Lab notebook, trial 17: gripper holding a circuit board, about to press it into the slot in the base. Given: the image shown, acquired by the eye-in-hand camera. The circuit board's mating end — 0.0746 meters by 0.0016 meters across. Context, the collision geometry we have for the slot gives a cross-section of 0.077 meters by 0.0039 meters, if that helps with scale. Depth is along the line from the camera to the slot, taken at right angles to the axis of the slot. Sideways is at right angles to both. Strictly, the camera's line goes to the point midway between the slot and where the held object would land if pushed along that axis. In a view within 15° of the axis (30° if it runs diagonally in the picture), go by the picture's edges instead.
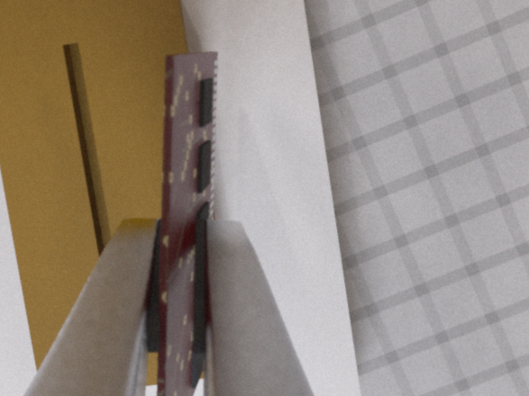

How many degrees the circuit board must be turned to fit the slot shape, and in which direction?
10° counterclockwise
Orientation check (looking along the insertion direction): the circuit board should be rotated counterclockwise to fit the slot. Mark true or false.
True
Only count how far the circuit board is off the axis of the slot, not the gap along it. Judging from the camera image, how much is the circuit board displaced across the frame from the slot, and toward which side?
26.7 mm toward the right
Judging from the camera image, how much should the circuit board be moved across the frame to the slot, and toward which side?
26.7 mm toward the left
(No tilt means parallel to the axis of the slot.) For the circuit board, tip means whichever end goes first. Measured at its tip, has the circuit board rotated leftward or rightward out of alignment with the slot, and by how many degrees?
Rightward, 10°
